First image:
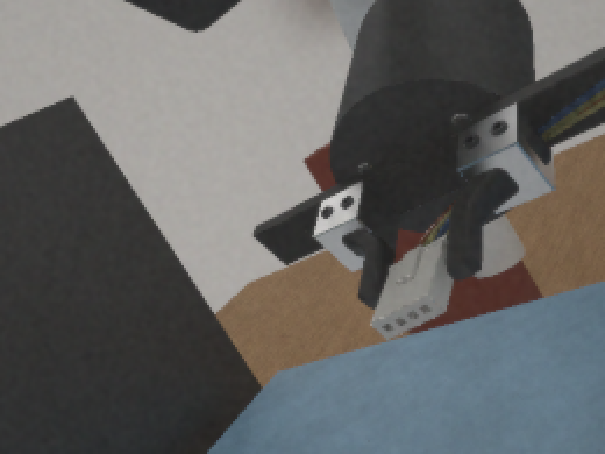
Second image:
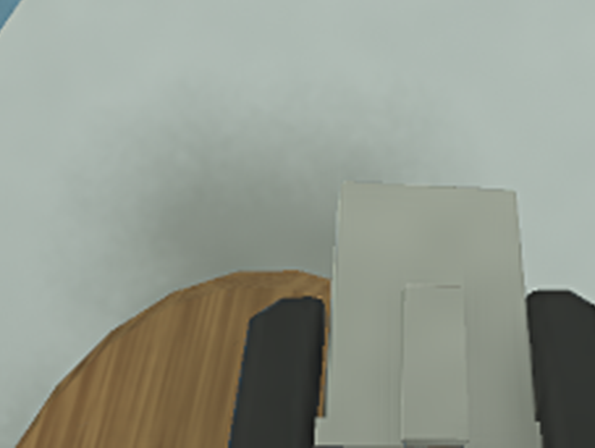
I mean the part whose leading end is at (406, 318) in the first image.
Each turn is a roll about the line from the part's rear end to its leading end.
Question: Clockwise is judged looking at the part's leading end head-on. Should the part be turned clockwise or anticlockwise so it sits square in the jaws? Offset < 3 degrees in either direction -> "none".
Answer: Clockwise
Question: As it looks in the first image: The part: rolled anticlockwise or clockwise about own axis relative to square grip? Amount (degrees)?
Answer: Anticlockwise, 8 degrees
